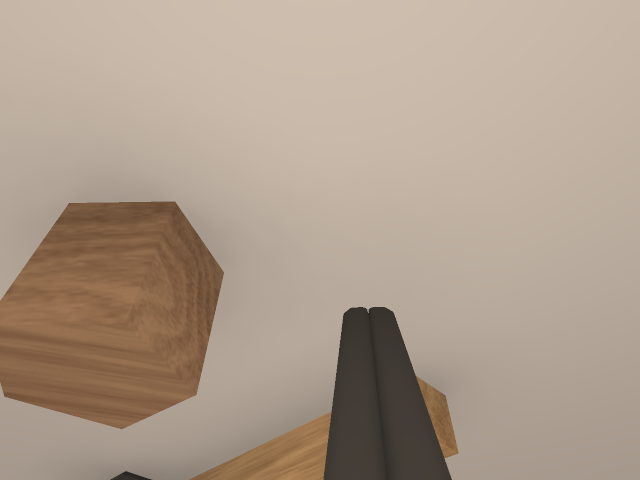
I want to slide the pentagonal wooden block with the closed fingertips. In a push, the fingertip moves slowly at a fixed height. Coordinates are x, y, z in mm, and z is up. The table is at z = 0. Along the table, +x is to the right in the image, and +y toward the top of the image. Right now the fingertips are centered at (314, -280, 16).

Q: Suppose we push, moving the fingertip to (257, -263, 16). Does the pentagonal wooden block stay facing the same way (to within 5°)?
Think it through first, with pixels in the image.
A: The push goes from (367, 314) to (132, 267).
In the image, it goes mostly left.
The center of mass is at (119, 309). Projected to the push's height, it's at (123, 300).
The push's line passes above the center of mass.
Pushing left, above the center of mass, turns it counterclockwise.
Answer: No.
